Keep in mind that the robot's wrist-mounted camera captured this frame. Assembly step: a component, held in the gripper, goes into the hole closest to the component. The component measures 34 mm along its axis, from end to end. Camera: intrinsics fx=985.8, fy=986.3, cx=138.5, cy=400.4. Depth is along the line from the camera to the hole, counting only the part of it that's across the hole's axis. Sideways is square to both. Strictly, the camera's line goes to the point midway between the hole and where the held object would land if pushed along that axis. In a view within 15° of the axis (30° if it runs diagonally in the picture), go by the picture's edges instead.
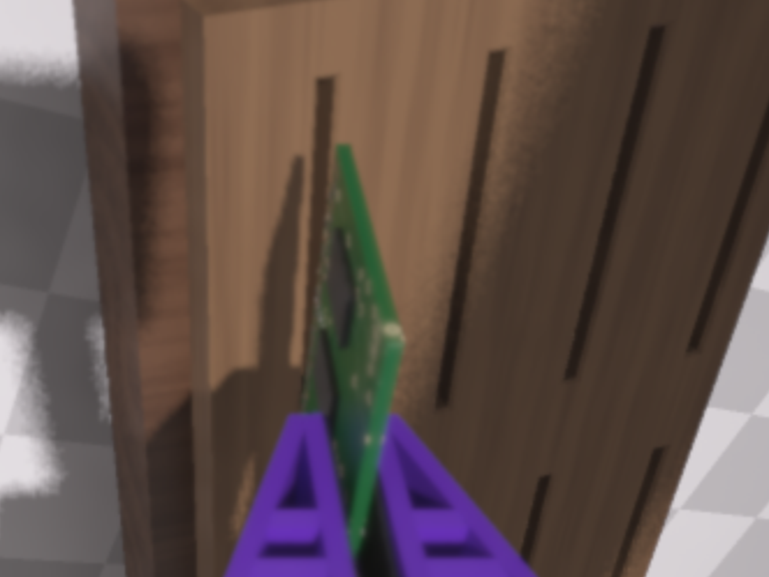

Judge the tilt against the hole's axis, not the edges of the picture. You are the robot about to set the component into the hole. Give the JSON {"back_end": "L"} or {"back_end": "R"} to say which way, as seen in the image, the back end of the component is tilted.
{"back_end": "L"}

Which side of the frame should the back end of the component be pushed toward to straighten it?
Right

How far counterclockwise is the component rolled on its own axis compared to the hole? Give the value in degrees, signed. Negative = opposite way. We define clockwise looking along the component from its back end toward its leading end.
-1.1

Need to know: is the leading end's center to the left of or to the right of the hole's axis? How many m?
0.005 m left

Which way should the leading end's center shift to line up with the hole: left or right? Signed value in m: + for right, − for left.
0.005
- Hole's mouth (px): (315, 283)
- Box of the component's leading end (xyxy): [290, 149, 348, 482]
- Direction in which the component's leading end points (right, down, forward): [0.01, -0.70, 0.72]
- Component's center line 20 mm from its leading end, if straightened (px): (385, 430)
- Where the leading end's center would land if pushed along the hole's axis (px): (274, 288)
